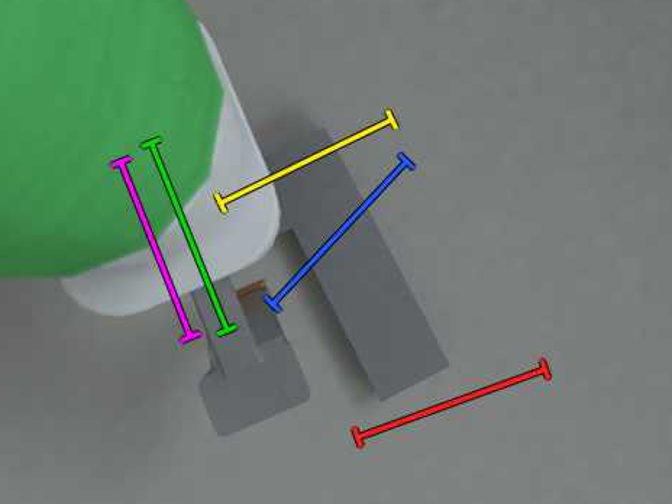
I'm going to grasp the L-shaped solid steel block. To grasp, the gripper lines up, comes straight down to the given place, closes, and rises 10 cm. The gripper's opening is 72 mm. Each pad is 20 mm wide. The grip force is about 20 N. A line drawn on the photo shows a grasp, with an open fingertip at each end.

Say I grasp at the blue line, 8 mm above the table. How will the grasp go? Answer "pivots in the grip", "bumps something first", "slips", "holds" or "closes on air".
holds
